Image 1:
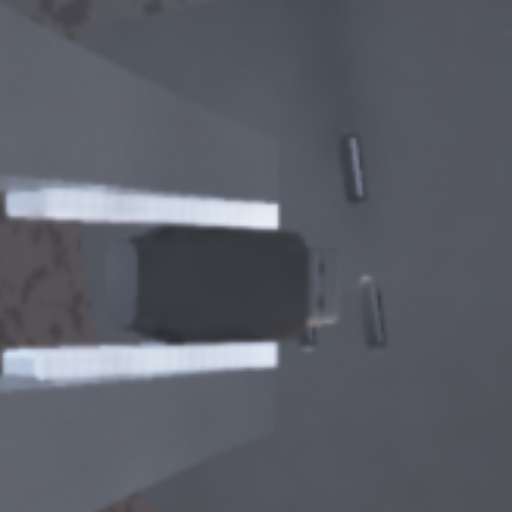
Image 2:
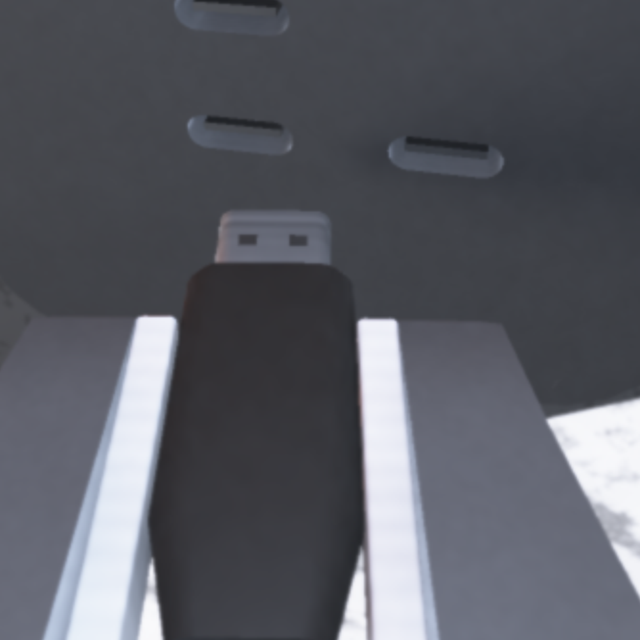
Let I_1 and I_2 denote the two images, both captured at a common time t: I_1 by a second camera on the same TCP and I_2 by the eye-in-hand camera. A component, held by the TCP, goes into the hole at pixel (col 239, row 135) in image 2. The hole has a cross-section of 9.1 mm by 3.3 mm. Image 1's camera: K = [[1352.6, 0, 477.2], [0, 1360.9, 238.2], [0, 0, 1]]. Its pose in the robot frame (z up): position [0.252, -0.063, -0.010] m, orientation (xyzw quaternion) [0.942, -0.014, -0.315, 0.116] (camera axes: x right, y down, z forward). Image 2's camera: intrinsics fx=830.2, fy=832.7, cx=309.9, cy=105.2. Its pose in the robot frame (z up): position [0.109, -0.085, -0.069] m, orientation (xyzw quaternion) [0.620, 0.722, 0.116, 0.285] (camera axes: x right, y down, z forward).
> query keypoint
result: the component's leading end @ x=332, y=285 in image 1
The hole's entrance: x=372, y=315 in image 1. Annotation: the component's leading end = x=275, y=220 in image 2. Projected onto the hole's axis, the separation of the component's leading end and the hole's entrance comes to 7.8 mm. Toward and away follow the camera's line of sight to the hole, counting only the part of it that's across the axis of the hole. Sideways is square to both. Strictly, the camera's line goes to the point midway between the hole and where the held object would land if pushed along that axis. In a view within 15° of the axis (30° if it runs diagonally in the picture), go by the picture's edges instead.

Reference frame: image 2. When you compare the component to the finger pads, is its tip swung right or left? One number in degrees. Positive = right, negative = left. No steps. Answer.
0

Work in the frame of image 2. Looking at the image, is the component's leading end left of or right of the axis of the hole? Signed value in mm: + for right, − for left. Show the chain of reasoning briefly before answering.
Tip at x=275, y=220, hole at x=239, y=135
Gap along the axis ≈ 7.8 mm
Pushed straight in, it lands at x=297, y=160
Its miss has a component of 63.0 px right
Scale that way ≈ 11.98 px/mm
Offset = 63.0 / 11.98 = 5.3 mm
Answer: 5.3

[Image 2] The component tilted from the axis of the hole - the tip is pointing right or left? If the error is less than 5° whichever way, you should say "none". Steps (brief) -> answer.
Tip at x=275, y=220
20 mm back along its center line: x=260, y=468
If it were straight, that would be at x=191, y=450
The difference has a component of 70.2 px right
At about 17.77 px/mm, that's 70.2 / 17.77 = 4.0 mm
Its tail end leans asin(4.0 / 20) = 12° that way, so its tip points left
Answer: Left
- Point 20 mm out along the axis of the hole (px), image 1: x=244, y=354
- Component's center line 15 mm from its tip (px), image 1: x=234, y=285
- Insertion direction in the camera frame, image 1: [0.60, -0.16, 0.78]
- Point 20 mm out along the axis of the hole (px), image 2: x=154, y=311
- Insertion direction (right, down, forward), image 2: [0.20, -0.53, 0.82]
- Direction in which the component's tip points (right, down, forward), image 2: [0.01, -0.58, 0.81]
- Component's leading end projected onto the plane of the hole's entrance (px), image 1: x=379, y=273

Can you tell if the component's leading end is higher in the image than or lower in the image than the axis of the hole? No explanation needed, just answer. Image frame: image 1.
Higher

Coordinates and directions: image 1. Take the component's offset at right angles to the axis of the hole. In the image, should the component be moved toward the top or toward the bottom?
Bottom
